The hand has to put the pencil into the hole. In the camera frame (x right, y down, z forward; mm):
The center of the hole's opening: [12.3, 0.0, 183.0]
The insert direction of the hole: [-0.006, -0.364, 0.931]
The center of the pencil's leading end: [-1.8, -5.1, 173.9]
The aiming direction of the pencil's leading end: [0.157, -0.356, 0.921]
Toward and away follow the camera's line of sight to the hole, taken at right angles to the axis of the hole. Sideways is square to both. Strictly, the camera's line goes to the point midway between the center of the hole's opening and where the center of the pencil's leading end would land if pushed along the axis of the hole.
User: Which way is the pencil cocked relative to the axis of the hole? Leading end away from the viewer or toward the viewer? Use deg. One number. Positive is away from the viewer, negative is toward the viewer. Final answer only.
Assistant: 1
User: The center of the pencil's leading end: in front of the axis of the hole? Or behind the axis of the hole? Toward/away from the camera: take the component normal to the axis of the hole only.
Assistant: In front
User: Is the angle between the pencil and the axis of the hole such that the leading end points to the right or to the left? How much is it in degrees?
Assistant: Right, 9°
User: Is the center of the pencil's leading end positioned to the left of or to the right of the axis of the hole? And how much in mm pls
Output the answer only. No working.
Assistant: Left, 13.3 mm
